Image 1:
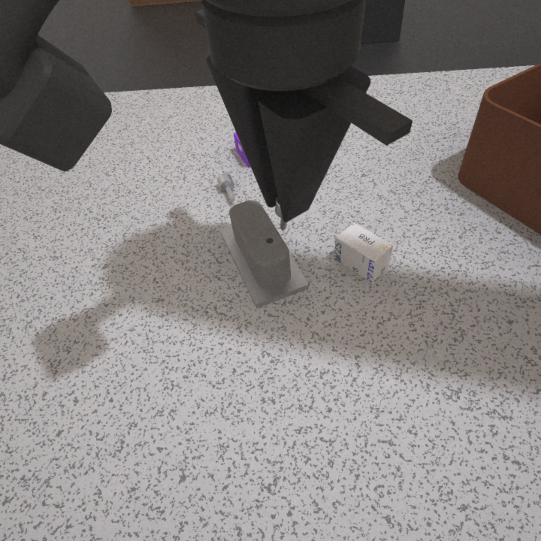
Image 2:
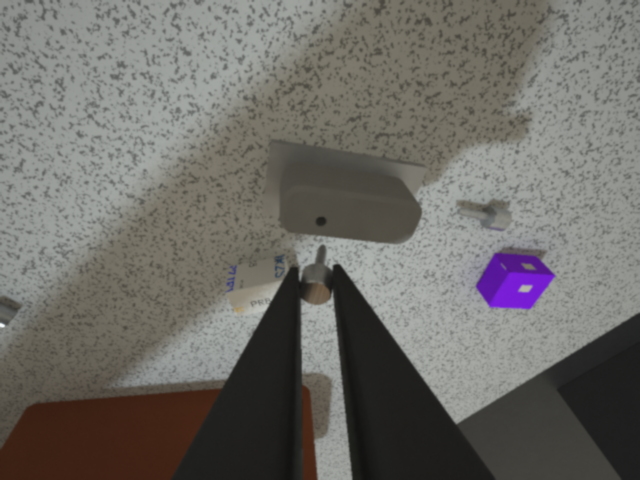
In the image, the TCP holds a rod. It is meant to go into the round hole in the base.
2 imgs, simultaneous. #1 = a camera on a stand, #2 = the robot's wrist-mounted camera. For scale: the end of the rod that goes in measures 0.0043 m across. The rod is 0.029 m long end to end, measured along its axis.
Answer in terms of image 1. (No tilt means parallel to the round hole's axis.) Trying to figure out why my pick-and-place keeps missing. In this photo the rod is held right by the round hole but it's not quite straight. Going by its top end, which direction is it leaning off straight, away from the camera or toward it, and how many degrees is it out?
Toward the camera, 11°
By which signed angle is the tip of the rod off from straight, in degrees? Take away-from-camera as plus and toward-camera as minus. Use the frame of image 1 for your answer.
+11°
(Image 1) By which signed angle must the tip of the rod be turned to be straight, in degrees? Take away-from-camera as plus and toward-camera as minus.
-11°
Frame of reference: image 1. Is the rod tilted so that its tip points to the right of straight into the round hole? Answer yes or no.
no
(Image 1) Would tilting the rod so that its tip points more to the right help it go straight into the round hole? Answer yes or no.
yes
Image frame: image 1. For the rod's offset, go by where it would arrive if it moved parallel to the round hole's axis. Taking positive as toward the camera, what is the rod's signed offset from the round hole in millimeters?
-6.0 mm
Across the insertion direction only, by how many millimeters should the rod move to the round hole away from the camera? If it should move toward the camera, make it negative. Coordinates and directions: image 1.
-6.0 mm
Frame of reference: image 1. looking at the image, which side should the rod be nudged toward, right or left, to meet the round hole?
left
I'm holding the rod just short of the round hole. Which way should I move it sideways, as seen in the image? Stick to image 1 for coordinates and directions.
Left.
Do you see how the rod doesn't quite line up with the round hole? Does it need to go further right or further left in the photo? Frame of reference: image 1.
It needs to go further left.
